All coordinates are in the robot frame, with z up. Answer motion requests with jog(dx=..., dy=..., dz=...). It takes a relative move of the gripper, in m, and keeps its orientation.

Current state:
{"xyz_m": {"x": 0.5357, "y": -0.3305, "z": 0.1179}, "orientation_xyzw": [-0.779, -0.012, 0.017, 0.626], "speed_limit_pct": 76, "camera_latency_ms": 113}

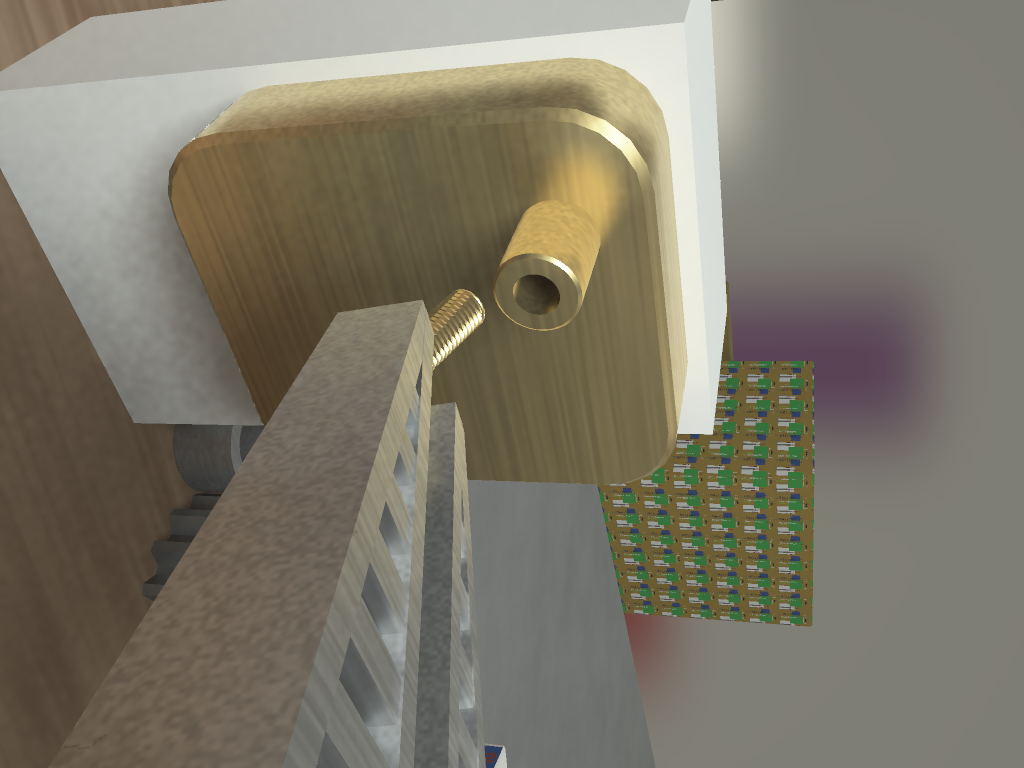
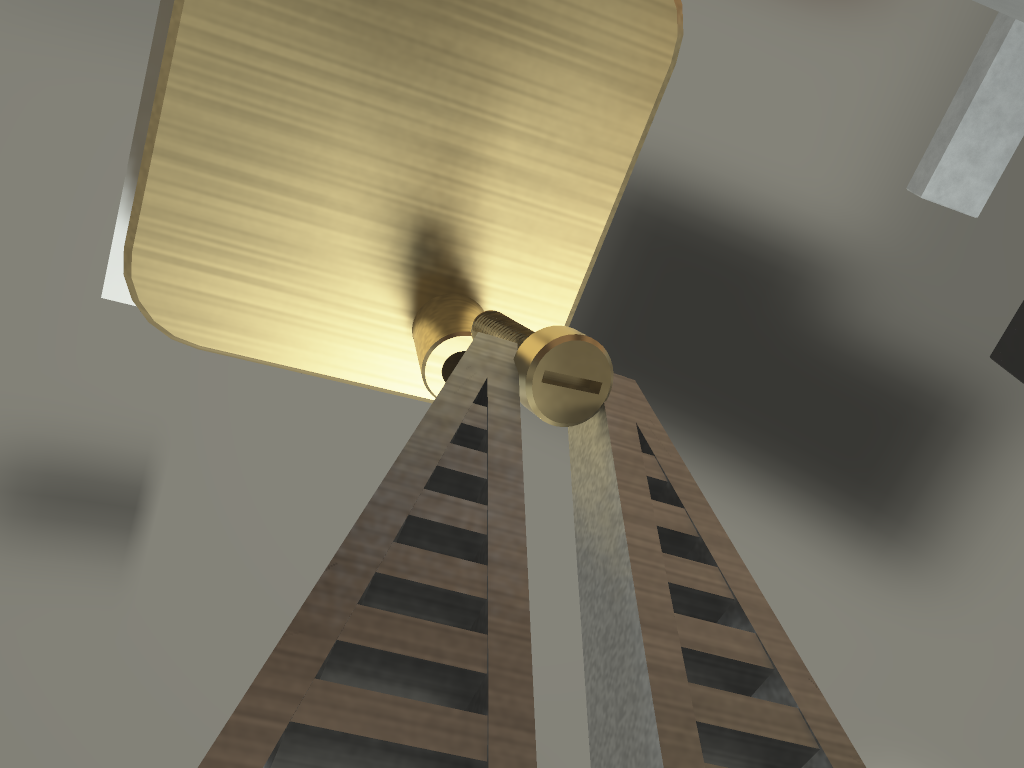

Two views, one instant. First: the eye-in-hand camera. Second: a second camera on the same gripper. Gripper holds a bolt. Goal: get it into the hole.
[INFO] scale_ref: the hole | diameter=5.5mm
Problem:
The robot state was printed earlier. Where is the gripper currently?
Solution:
{"x": 0.5357, "y": -0.3305, "z": 0.1179}
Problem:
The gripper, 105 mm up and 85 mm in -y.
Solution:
jog(dx=0.0000, dy=-0.0850, dz=0.1050)
